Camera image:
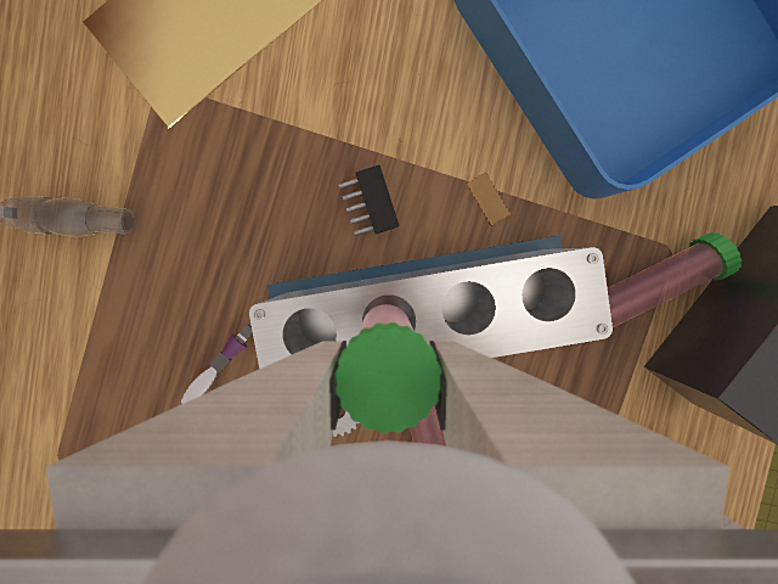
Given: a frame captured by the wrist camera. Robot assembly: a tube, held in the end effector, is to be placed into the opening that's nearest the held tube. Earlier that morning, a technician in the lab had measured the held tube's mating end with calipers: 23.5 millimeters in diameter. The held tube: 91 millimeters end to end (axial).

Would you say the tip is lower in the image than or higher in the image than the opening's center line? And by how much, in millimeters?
lower, 2.1 mm
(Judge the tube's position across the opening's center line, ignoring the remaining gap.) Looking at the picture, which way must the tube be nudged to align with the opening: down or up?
Up
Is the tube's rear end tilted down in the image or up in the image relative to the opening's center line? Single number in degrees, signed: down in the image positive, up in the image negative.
-1
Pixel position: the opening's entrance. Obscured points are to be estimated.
(389, 321)
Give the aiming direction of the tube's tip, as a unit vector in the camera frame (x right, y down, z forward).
[-0.01, -0.05, 1.00]
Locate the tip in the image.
(386, 328)
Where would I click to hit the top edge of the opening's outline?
(389, 294)
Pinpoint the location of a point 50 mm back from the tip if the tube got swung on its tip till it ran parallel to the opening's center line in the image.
(386, 351)
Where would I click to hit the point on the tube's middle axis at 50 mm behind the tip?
(387, 349)
